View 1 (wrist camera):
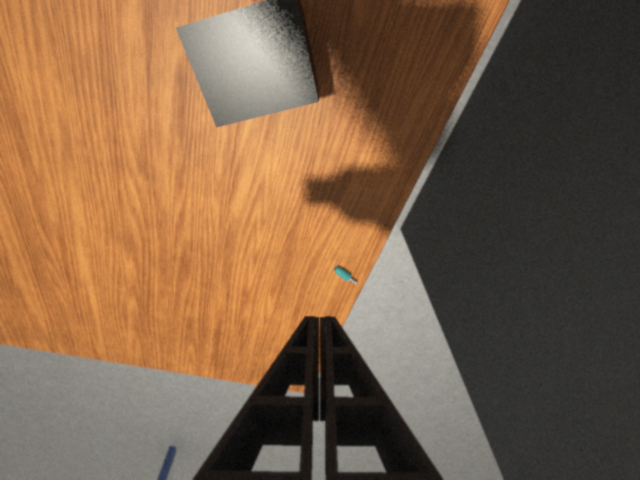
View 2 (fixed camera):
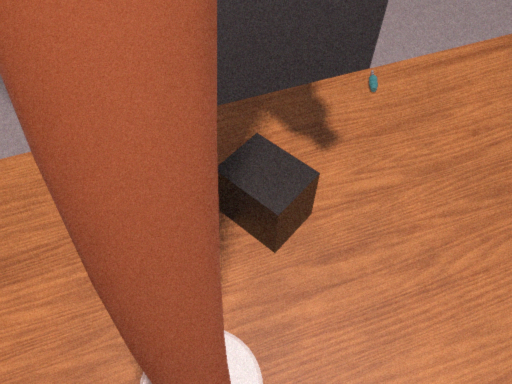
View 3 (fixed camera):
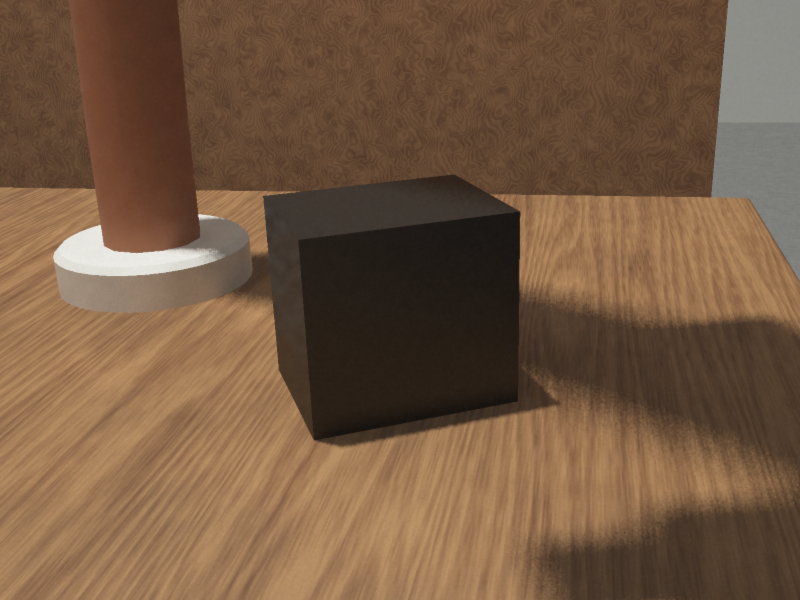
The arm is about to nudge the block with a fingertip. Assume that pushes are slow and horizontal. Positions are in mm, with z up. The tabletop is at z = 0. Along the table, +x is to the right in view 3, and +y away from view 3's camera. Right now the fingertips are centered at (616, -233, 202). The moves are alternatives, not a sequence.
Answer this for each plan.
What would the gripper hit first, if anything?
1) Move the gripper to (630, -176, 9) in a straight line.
The block
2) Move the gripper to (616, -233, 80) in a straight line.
Nothing
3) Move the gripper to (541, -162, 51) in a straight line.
The block
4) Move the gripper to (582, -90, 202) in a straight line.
Nothing
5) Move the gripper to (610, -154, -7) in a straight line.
The block
